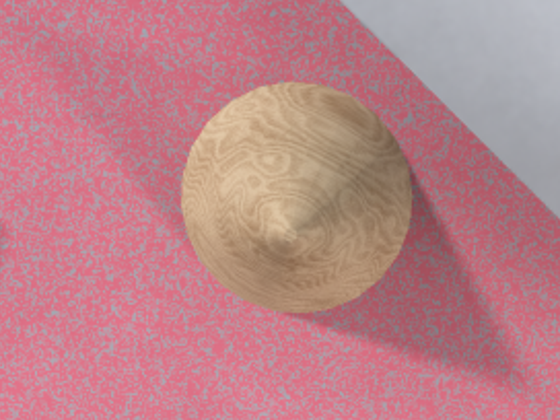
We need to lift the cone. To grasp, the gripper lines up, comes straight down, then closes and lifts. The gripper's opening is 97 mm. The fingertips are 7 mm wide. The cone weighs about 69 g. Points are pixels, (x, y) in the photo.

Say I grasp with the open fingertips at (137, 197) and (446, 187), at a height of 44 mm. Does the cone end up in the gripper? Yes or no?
No
